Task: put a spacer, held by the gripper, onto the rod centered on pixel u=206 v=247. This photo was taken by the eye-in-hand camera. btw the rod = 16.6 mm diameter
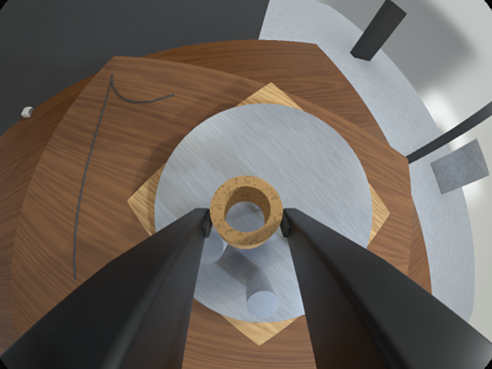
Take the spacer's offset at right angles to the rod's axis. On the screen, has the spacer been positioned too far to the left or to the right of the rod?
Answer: It has been positioned too far to the right.

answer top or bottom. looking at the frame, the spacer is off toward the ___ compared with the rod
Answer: top

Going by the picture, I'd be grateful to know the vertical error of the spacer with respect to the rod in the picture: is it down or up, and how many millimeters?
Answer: Up, 13.9 mm

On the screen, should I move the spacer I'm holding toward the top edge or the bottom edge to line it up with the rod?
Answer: bottom

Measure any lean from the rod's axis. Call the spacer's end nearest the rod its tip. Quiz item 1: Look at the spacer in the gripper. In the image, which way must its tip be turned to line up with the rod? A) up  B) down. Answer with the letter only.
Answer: A

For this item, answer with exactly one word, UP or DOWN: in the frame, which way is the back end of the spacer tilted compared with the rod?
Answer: UP
